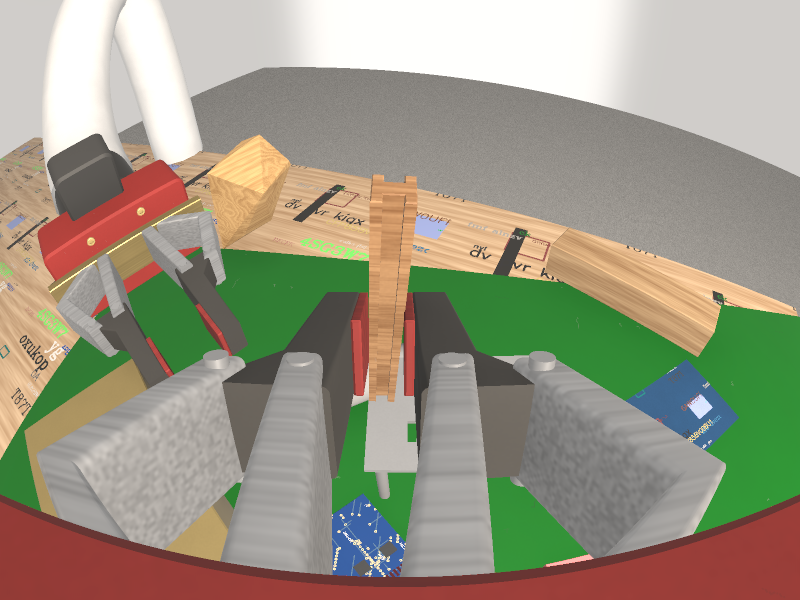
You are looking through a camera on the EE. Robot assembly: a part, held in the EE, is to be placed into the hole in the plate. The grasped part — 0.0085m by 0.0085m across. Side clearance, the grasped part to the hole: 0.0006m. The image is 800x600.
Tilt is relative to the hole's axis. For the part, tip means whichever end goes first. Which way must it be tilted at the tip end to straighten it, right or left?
right

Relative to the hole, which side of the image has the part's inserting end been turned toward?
Left

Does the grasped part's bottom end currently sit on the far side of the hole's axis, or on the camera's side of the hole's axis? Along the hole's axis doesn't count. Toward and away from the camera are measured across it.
Far side

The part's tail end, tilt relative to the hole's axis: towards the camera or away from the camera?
Towards

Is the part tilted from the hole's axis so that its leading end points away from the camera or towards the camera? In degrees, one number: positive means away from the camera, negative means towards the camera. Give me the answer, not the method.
9

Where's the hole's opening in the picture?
[419, 431]

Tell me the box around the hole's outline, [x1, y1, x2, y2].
[407, 420, 432, 442]

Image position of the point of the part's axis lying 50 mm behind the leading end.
[386, 303]

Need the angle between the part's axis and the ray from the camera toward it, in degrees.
25 degrees

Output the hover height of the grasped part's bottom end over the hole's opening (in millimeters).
27.5 mm

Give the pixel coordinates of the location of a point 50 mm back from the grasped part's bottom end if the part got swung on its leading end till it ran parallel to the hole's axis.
[372, 280]

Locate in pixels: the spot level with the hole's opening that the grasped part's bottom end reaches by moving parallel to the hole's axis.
[385, 428]
